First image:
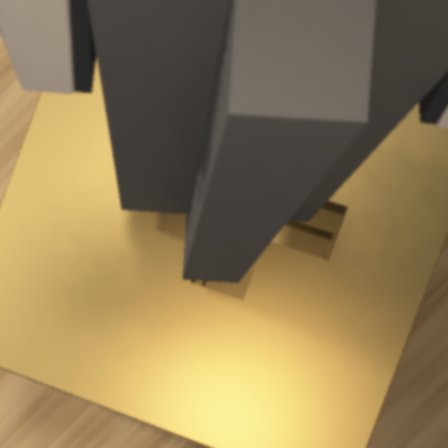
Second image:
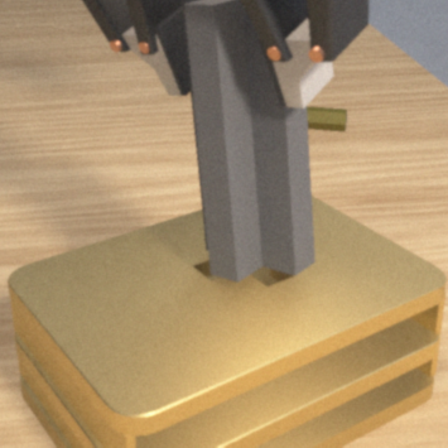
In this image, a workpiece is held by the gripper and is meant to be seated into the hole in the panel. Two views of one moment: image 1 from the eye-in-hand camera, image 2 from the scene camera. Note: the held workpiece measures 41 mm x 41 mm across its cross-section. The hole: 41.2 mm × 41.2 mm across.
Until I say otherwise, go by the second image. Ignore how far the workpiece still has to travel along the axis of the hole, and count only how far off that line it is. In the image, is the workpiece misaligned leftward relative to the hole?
No

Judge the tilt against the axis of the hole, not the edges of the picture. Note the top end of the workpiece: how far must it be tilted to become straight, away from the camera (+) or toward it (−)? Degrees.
-5.1°

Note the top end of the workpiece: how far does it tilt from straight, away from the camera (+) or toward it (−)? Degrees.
5.1°

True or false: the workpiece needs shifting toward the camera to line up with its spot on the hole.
False

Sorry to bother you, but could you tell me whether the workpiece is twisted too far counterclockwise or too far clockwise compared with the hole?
Counterclockwise

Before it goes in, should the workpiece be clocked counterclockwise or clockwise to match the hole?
clockwise

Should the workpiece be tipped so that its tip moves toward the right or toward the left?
Its tip should move toward the left.
